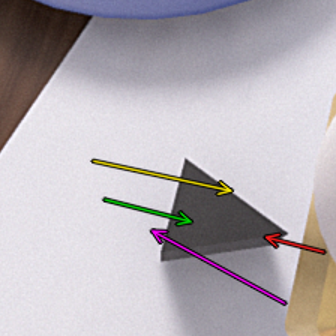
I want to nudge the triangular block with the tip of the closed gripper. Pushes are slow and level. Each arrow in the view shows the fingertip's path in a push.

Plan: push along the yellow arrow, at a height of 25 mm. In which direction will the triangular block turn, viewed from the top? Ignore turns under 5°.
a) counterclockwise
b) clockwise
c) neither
b

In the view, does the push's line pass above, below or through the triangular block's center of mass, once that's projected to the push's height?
Above it

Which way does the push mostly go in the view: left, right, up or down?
right
